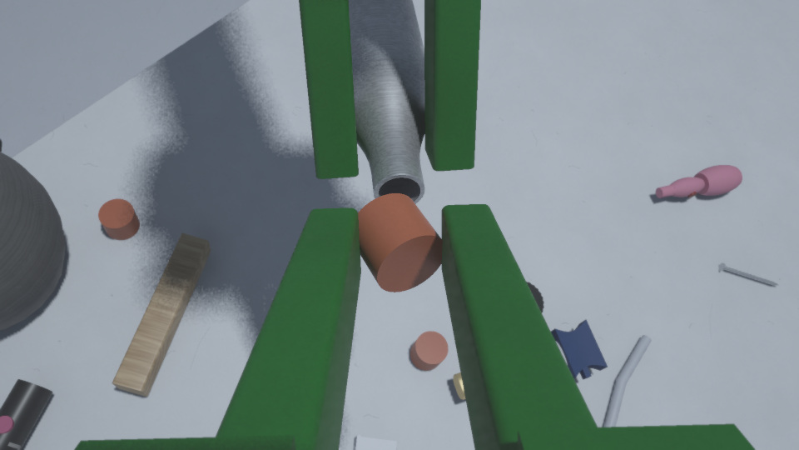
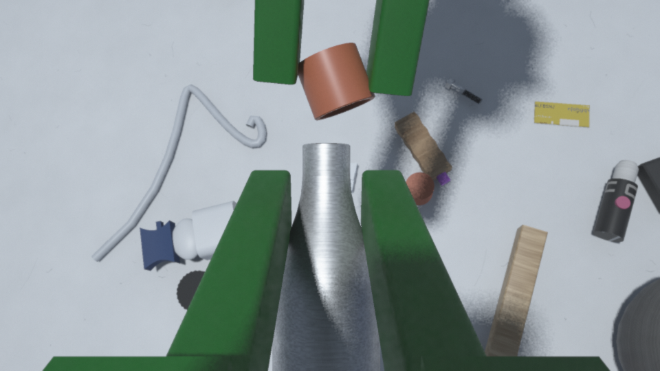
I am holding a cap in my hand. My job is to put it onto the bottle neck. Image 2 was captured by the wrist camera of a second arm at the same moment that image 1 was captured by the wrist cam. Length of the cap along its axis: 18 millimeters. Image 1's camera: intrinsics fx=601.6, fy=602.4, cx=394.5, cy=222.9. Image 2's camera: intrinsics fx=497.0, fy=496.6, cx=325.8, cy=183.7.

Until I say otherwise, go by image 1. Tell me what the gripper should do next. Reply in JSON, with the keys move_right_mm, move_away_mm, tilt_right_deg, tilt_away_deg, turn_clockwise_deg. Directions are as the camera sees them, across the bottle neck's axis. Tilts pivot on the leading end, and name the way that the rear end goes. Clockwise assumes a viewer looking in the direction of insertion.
{"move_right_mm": 5.9, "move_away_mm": 1.4, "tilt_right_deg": -21, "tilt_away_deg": 1, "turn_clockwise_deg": 0}
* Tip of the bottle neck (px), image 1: (399, 192)
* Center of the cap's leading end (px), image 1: (382, 221)
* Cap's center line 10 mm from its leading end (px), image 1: (399, 245)
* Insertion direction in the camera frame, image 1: [-0.11, -0.75, 0.65]
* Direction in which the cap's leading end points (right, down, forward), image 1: [-0.45, -0.64, 0.62]
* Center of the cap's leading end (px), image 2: (345, 109)
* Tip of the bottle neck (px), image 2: (326, 145)
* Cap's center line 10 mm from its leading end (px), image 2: (334, 79)
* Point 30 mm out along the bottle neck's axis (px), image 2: (326, 51)
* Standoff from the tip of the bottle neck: 11.3 mm
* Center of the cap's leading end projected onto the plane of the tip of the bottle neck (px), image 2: (345, 144)
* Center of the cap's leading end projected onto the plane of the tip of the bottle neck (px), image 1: (379, 192)

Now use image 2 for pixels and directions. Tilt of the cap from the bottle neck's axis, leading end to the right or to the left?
Right
